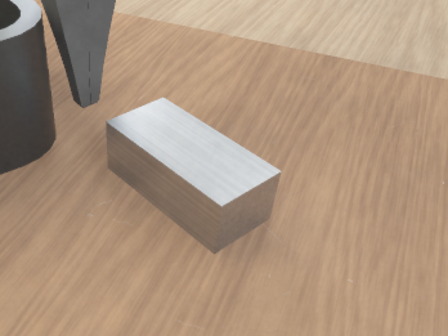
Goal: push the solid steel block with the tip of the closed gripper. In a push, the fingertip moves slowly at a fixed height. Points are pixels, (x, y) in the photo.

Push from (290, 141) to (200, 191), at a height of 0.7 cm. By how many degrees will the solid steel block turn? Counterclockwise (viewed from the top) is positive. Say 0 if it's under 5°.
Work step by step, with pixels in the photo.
In the photo, it goes mostly left.
The center of mass is at (186, 169). Projected to the push's height, it's at (186, 177).
The push's line passes below the center of mass.
Pushing left, below the center of mass, turns it clockwise.
Answer: -30
